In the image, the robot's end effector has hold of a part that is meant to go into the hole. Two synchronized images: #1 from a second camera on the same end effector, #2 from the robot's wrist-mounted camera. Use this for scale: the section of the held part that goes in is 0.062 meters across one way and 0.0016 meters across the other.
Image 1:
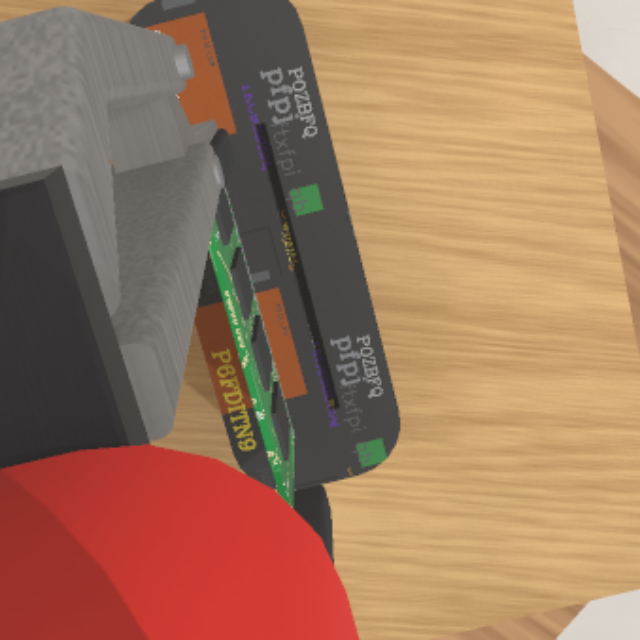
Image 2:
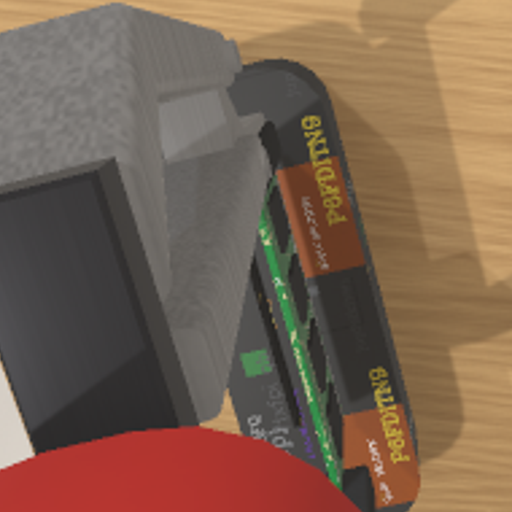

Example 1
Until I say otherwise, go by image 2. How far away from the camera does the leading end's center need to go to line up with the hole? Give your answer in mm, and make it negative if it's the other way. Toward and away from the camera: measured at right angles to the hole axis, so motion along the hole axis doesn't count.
+7.0
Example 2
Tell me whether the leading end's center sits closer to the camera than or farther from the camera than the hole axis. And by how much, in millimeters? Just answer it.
7.0 mm closer
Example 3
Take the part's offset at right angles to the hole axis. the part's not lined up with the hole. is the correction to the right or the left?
to the left
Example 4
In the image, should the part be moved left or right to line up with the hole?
Left
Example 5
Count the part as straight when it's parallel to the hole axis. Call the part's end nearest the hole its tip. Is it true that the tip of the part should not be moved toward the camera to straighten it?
No
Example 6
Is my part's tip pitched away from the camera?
Yes.
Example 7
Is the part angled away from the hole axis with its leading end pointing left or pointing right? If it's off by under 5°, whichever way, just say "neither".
neither
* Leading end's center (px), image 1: (253, 299)
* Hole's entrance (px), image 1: (298, 271)
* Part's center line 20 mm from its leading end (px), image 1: (247, 333)
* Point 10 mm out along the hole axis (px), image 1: (299, 285)
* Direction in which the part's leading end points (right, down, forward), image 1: [0.00, -0.24, 0.97]
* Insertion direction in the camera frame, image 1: [-0.03, -0.22, 0.97]
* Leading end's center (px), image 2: (303, 284)
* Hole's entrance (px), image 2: (261, 298)
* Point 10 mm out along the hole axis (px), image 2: (256, 315)
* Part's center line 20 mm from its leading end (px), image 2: (298, 317)
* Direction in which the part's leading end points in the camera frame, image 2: [0.00, -0.24, 0.97]
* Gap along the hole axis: 4.0 mm
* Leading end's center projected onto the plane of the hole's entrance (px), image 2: (304, 278)
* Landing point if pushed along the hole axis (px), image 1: (253, 293)
